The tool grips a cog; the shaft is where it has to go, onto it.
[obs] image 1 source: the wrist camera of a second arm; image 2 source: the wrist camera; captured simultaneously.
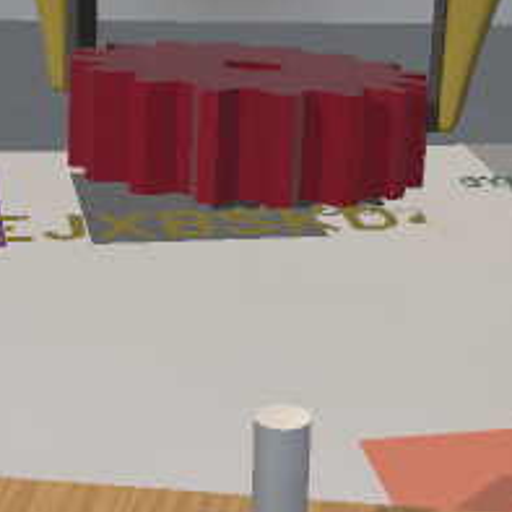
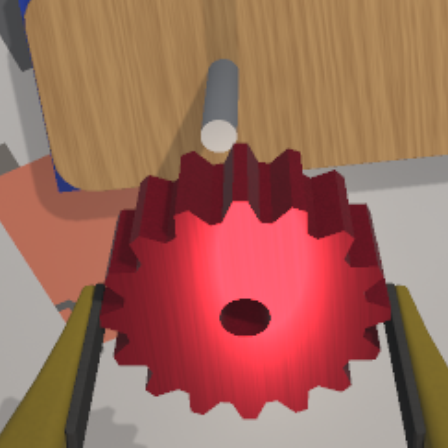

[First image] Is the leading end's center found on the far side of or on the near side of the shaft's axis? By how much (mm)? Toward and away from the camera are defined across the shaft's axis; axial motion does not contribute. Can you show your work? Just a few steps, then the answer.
The first image: leading end at (248, 169), shaft at (282, 416)
The second image: leading end at (245, 251), shaft at (218, 136)
Let g be the gap along the axis, d the offset away from the first image's camera, and s the offset to the right in the first image
s ≈ -5.9 mm
In the first image it looks 34.0 mm out along the axis: 0.9 g + 0.44 d + 0.01 s = 34.0
In the second image it looks 19.8 mm out along the axis: 0.52 g + 0.81 d + 0.26 s = 19.8
Solving: g = 36.4 mm, d = 3.0 mm
Final answer: far side, 3.0 mm

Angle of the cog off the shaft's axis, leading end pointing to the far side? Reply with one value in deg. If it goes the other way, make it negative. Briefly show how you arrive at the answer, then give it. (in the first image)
If it were straight, the cog would be seen about 72° from end-on
It's seen about 79° from end-on
Its back end leans 79 - 72 = 7° to the far side, so its leading end points to the near side
Final answer: -7

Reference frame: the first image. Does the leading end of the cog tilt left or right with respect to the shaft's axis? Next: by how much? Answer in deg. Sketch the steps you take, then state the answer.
Leading end at (248, 169)
10 mm back along its center line: (251, 97)
If it were straight, that would be at (250, 98)
The difference has a component of 1.3 px right
At about 7.44 px/mm, that's 1.3 / 7.44 = 0.2 mm
Its back end leans asin(0.2 / 10) = 1° that way, so its leading end points left
Final answer: left, 1°

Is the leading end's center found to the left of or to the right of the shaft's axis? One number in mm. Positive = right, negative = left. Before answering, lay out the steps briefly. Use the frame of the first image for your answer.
Leading end at (248, 169), shaft at (282, 416)
Gap along the axis ≈ 36.5 mm
Pushed straight on, it lands at (242, 407)
Its miss has a component of 40.5 px left
Scale that way ≈ 6.9 px/mm
Offset = 40.5 / 6.9 = 5.9 mm
Final answer: -5.9
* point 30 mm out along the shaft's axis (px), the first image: (289, 222)
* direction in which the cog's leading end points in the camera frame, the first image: [-0.09, 0.95, 0.29]
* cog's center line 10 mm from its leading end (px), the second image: (245, 296)
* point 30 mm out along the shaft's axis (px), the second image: (212, 221)
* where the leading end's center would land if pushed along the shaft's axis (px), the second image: (246, 141)

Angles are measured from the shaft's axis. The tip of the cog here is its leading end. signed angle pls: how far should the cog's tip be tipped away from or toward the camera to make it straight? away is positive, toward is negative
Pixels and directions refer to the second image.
+6°

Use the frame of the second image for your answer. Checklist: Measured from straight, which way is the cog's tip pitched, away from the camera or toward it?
The tip is pitched 6° toward the camera.
